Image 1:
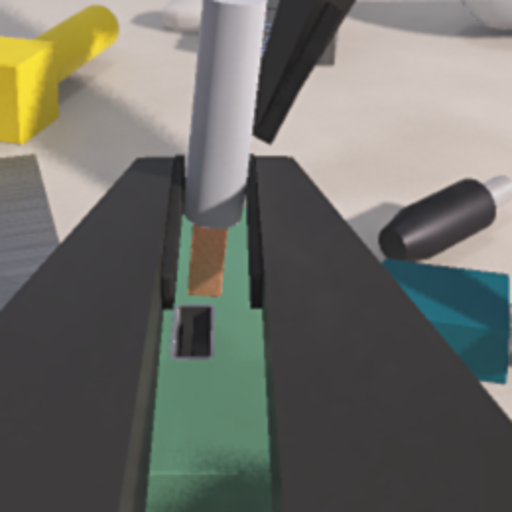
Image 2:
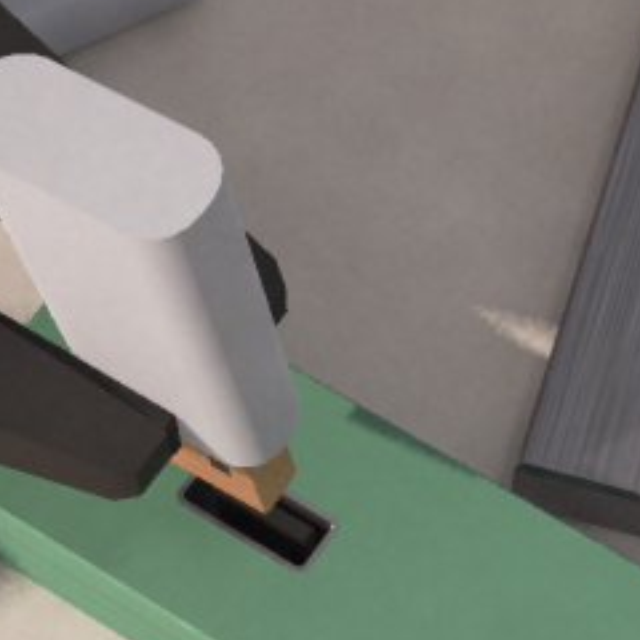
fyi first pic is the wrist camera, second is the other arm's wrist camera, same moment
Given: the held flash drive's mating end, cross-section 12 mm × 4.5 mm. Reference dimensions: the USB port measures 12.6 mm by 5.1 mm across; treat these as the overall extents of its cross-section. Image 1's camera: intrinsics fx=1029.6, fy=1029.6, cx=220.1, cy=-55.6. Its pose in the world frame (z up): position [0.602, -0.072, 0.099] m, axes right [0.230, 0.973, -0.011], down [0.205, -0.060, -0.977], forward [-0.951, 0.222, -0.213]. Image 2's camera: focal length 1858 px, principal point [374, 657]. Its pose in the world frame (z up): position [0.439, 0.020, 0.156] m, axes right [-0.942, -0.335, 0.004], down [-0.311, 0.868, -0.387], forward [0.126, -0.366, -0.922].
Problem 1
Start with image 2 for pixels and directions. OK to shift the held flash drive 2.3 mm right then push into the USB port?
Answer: No. Tilt the held flash drive's upper end 7.1 deg right, pivoting on its leading end. Then make that move, and slide it straight in.
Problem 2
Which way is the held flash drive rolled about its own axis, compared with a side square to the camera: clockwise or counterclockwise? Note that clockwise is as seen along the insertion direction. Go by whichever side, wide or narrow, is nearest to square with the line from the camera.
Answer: Counterclockwise
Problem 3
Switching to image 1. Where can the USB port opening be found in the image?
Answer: [193, 331]
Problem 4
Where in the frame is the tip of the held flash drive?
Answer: [204, 271]
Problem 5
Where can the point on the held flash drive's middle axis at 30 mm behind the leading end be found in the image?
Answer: [225, 73]
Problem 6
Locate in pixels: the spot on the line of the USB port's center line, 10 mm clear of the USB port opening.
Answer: [192, 267]
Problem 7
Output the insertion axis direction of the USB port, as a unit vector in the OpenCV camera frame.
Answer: [0.01, 0.98, 0.21]
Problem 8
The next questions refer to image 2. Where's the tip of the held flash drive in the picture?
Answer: [222, 460]
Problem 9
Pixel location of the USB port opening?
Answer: [257, 510]
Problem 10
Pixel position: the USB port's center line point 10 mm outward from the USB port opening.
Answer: [250, 454]
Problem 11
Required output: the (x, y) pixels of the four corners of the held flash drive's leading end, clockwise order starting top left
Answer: [178, 405], [298, 472], [267, 516], [147, 448]
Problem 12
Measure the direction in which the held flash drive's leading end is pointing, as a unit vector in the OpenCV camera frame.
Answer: [0.11, 0.34, 0.93]
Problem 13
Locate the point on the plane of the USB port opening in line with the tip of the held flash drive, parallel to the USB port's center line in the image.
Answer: [230, 518]
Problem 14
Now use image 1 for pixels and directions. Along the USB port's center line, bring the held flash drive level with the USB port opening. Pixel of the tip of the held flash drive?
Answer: [206, 337]
